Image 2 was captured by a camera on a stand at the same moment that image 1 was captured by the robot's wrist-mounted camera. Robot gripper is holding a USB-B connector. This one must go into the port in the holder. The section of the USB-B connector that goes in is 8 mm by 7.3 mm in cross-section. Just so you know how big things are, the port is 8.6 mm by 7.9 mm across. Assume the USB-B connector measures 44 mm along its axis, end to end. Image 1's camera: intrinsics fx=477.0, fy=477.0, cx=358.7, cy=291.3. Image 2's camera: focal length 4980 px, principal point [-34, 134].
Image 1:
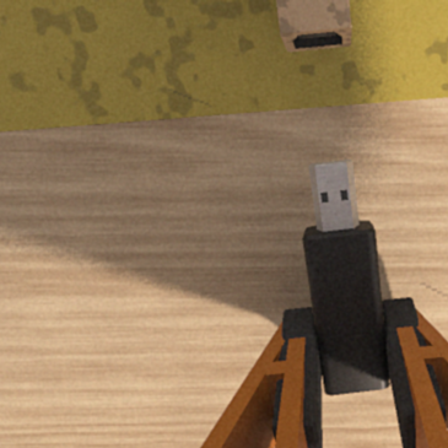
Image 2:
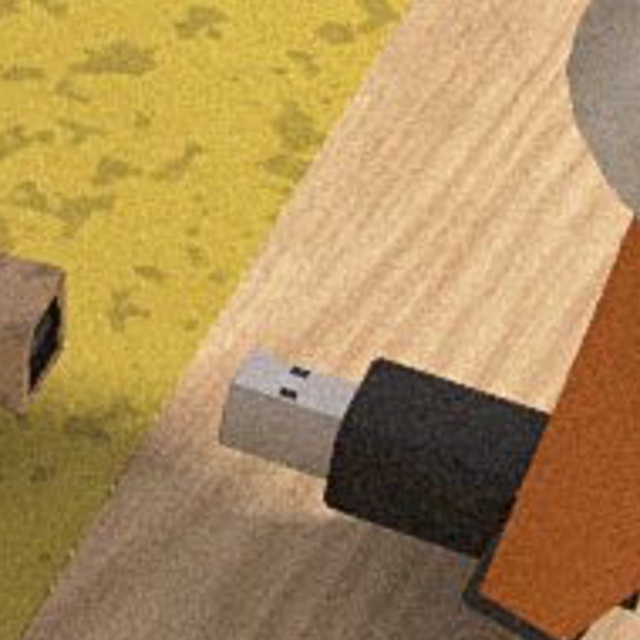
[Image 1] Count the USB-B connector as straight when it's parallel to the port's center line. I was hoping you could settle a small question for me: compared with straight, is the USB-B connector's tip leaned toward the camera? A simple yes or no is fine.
Yes

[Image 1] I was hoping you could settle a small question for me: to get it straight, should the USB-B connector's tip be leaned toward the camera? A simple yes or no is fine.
No
